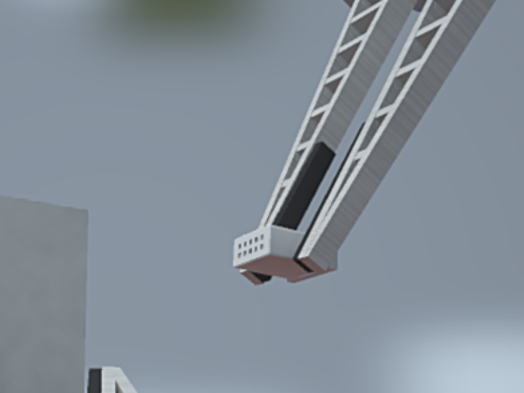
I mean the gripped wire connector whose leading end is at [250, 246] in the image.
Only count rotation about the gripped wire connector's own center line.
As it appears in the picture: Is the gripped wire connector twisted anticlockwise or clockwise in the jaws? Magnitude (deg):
Anticlockwise, 4 deg
